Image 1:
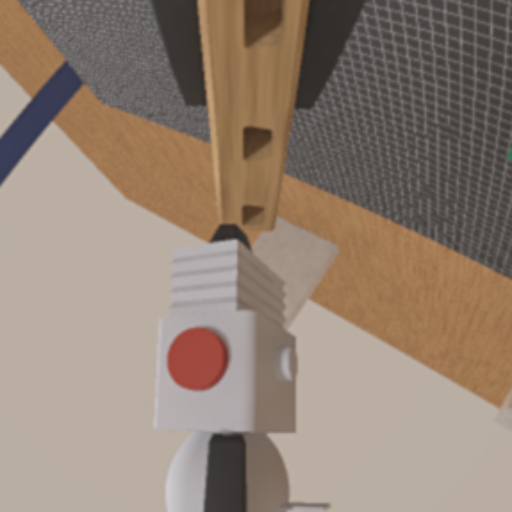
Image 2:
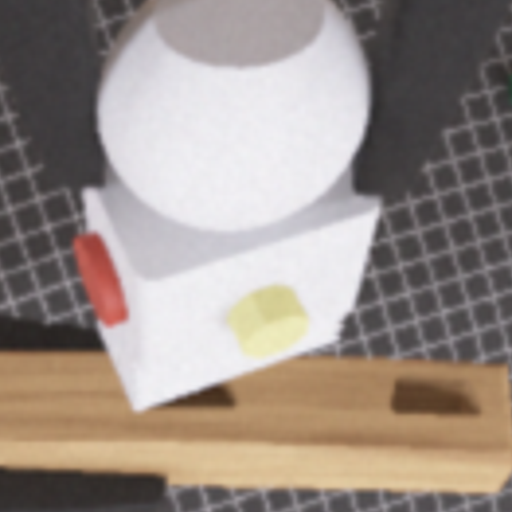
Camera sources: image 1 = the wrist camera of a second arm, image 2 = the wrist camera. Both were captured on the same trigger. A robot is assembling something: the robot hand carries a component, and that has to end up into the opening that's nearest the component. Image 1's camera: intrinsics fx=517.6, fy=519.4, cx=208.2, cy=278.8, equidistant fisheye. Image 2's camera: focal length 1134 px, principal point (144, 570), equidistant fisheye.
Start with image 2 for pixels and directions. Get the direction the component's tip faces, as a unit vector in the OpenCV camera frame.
[0.02, 0.30, 0.95]
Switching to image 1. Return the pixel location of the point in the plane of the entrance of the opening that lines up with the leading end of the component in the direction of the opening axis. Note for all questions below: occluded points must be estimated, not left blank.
(235, 152)
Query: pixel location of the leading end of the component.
(234, 230)
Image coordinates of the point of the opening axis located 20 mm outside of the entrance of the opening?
(258, 215)
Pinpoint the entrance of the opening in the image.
(258, 144)
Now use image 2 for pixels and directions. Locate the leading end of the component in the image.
(216, 359)
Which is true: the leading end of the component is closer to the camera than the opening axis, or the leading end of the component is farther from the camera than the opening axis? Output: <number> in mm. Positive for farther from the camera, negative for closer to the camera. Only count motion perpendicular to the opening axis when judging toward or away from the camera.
-5.8
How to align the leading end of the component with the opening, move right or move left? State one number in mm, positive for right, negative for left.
-4.4
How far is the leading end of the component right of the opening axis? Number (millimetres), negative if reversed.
4.4
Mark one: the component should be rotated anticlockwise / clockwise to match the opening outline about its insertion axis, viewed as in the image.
clockwise
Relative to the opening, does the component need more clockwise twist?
Yes.
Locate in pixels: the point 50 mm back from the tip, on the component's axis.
(229, 164)
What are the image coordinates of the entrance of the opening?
(188, 388)
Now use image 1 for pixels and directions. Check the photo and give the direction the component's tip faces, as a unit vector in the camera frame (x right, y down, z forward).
[0.03, -0.95, 0.30]
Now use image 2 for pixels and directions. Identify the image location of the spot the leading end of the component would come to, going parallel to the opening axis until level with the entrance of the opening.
(211, 419)
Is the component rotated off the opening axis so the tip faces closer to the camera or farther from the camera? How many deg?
0 deg
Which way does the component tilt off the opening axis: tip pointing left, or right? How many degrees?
0 deg
